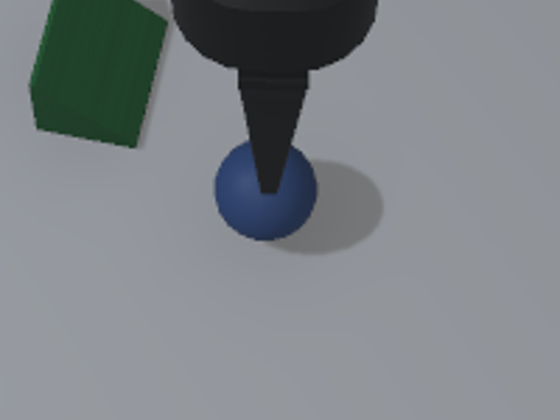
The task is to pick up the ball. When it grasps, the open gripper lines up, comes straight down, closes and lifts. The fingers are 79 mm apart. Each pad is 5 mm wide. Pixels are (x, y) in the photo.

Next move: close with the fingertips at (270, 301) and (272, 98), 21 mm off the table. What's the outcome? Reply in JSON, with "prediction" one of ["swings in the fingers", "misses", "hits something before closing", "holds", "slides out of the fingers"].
{"prediction": "holds"}
